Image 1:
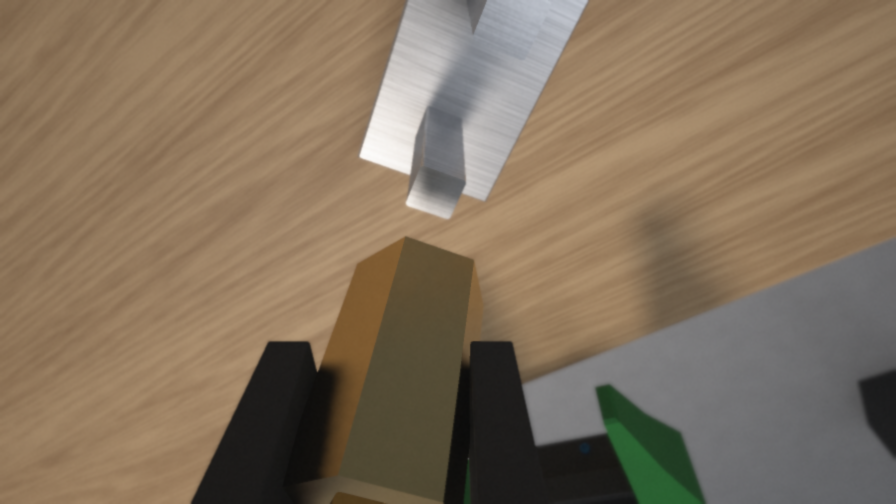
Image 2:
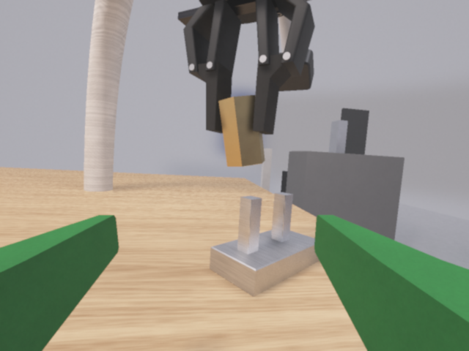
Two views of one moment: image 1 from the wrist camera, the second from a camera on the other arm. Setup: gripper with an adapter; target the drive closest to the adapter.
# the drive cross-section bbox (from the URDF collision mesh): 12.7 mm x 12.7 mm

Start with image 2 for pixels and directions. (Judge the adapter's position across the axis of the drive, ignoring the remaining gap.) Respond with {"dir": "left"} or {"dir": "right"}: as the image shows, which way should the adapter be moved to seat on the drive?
{"dir": "right"}

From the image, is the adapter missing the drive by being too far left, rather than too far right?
Yes

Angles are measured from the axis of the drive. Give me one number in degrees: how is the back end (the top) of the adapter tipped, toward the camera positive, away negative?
+5°

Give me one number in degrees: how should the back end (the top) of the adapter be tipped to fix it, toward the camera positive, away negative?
-5°

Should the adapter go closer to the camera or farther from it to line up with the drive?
Farther

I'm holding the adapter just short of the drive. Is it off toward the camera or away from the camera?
It's off toward the camera.

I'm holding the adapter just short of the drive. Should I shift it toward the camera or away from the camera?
I should shift it away from the camera.

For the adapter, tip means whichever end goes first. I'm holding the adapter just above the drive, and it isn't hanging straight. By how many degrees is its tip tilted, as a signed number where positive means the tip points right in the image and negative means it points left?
10°
